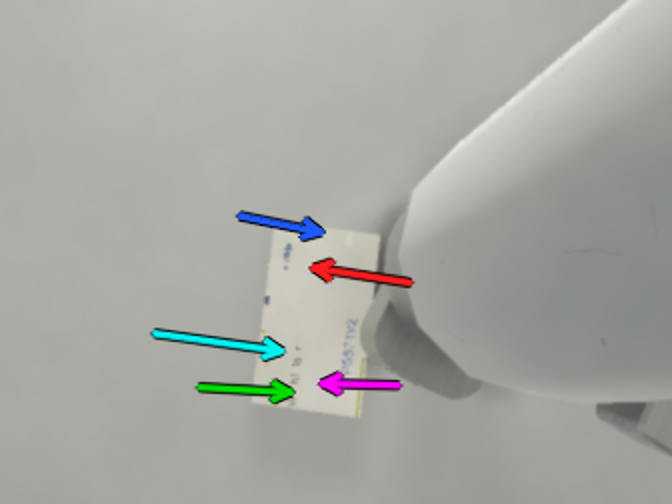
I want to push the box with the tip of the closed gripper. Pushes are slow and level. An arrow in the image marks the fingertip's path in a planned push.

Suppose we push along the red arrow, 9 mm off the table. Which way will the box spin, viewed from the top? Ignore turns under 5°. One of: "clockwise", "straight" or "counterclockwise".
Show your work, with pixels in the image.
The push goes from [409, 282] to [314, 267].
In the image, it goes mostly left.
The center of mass is at [315, 317].
The push's line passes above the center of mass.
Pushing left, above the center of mass, turns it counterclockwise.
Answer: counterclockwise
